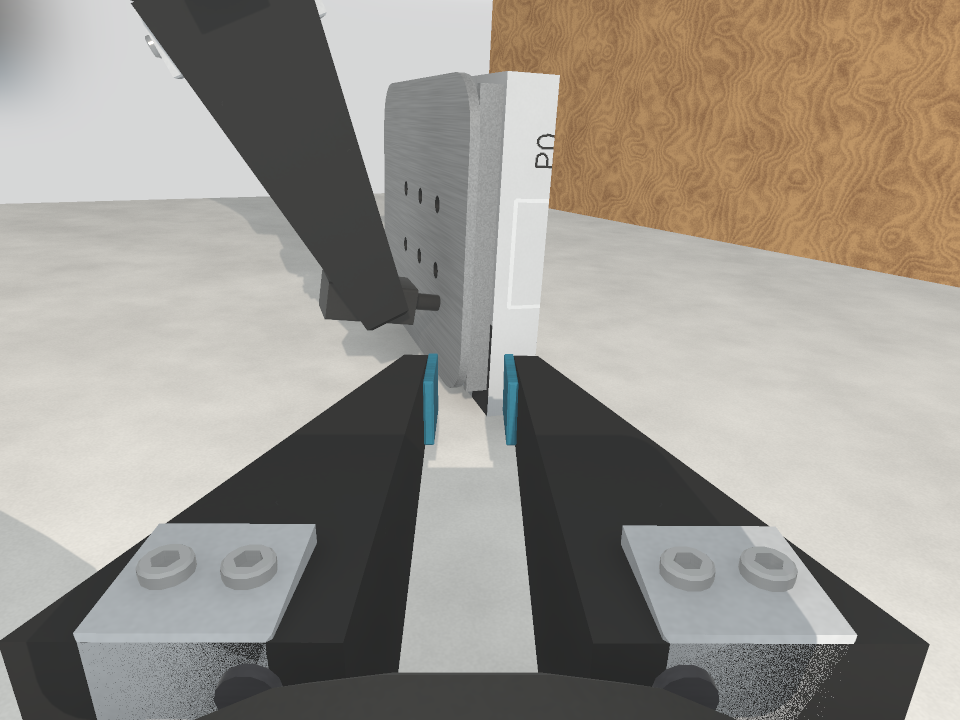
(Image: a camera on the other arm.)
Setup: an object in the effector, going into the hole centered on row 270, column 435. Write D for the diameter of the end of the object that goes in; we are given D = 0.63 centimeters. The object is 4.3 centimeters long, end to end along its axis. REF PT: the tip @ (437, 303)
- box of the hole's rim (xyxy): [433, 261, 437, 278]
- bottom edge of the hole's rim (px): (435, 278)
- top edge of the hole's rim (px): (435, 261)
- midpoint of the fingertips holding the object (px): (380, 308)
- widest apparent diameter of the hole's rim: 17 px
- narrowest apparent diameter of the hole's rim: 4 px
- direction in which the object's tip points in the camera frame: [0.92, 0.04, 0.38]
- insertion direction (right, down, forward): [0.95, -0.07, 0.32]
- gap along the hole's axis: 1 mm
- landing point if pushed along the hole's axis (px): (440, 302)
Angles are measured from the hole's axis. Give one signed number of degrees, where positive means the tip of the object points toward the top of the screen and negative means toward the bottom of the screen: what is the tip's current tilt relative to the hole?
-7
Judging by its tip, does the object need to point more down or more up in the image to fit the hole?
up
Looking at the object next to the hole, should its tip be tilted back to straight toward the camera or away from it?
Its tip should be tilted back toward the camera.
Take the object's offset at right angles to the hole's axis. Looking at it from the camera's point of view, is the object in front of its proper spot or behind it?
front
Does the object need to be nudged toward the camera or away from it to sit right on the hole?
Away from it
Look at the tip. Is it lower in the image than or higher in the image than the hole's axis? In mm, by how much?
13 mm lower
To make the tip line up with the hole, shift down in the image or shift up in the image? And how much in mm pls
13 mm up
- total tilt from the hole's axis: 8°
